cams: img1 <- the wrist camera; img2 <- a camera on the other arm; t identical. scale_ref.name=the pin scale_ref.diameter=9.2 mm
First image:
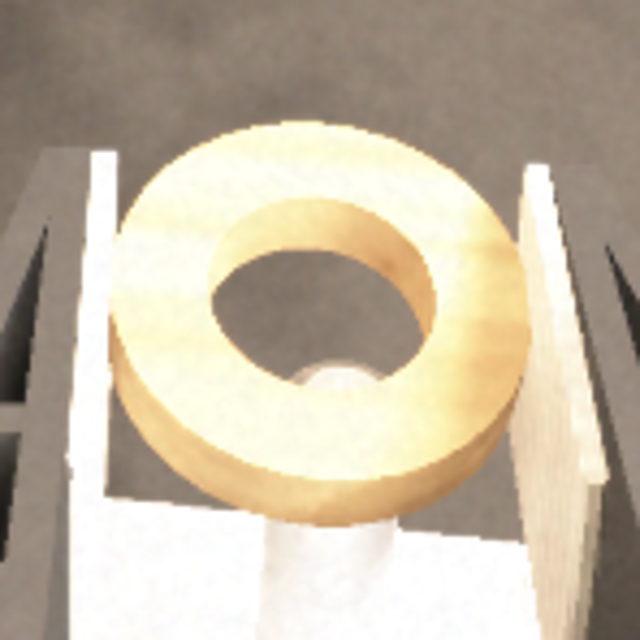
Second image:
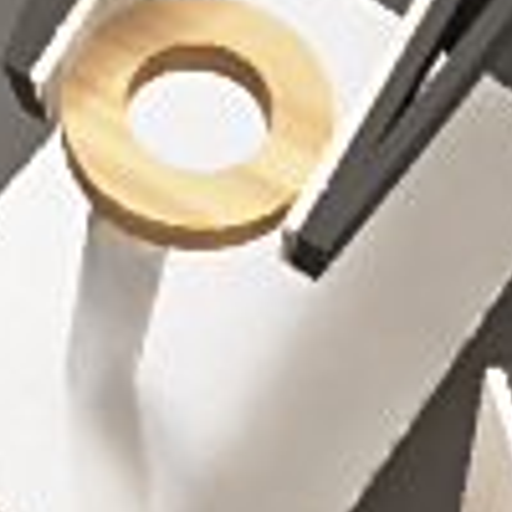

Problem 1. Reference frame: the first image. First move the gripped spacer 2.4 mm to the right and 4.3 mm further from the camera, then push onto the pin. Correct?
No. Tilt the gripped spacer's rear end 3 deg to the left, pivoting on its lower end. Then make that move, and slide it straight on.
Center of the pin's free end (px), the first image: [343, 405]
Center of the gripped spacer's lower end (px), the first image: [312, 341]
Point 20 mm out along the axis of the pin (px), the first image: [364, 215]
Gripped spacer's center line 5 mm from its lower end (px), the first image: [321, 292]
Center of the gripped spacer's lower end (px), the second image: [194, 132]
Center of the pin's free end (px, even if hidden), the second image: [135, 206]
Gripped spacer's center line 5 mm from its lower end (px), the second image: [198, 106]
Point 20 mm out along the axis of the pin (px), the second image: [155, 112]
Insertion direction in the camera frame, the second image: [-0.05, 0.53, 0.85]
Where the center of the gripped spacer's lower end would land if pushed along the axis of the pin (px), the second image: [179, 191]
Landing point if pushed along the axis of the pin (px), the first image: [301, 458]
